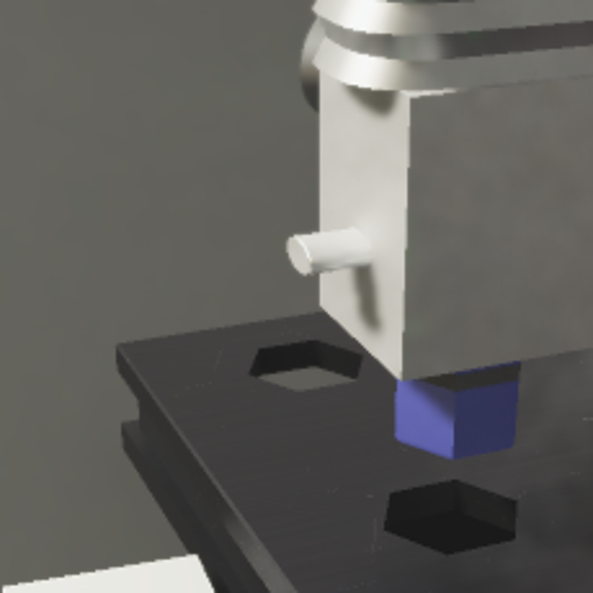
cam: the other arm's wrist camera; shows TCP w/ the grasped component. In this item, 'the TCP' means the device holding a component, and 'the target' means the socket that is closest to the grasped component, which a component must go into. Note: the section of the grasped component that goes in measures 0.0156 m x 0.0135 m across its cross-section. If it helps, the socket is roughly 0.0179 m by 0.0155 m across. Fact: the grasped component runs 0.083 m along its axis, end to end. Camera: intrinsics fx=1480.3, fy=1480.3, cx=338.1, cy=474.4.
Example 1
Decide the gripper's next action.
It's lined up and straight, so slide it straight in.

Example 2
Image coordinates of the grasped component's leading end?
x=456, y=429

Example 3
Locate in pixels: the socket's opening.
x=451, y=515

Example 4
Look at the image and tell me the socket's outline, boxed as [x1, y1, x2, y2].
[384, 480, 517, 553]

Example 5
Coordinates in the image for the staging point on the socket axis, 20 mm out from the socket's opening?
x=459, y=362

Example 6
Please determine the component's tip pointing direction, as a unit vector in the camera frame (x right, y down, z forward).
[-0.01, 0.87, 0.49]

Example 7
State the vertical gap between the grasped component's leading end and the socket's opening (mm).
11.5 mm

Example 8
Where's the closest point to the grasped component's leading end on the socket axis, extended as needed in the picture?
x=456, y=429

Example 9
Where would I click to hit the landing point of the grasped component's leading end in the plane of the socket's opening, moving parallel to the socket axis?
x=451, y=515
